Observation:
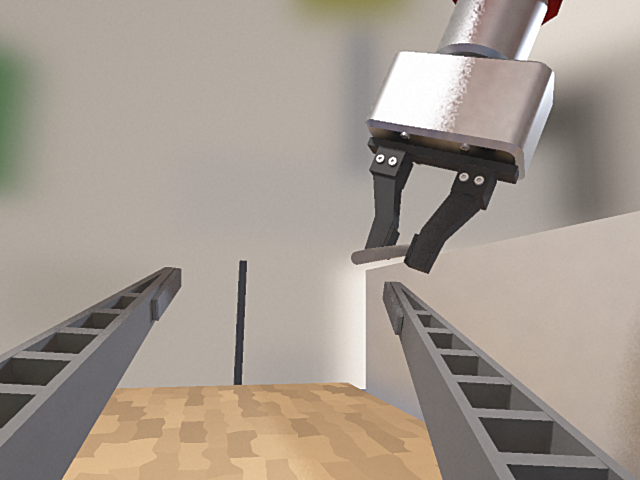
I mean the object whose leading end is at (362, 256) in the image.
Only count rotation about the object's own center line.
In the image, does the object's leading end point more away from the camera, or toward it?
toward

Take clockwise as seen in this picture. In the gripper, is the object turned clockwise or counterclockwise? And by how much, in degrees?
counterclockwise, 30°

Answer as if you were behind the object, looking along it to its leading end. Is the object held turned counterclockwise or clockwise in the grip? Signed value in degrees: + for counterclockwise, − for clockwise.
-30

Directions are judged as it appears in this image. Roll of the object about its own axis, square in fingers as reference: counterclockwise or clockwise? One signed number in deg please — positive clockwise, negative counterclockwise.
-30
